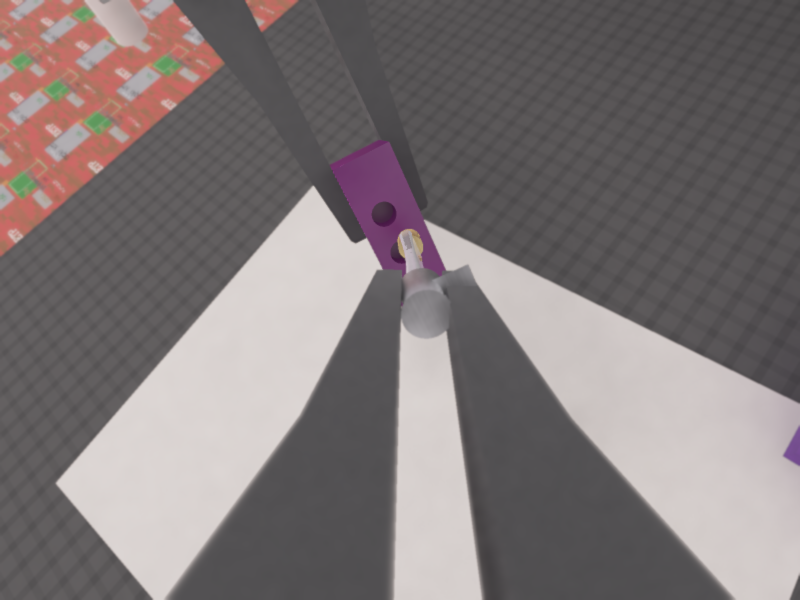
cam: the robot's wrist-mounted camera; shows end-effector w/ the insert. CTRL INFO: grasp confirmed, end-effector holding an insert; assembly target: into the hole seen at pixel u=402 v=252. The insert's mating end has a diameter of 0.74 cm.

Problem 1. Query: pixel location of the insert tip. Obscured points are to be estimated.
(409, 240)

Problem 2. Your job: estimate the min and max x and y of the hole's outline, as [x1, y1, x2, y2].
[390, 240, 414, 263]

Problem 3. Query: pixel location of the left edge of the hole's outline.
(390, 252)

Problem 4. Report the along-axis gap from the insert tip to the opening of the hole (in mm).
11 mm

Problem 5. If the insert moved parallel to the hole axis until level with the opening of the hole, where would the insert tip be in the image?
(402, 233)

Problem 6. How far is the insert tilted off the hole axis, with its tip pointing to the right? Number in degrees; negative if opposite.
9

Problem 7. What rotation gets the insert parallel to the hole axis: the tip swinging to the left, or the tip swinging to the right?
Left

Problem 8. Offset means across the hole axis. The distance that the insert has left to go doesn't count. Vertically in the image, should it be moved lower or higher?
Lower

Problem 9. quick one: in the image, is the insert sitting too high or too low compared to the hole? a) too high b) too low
a
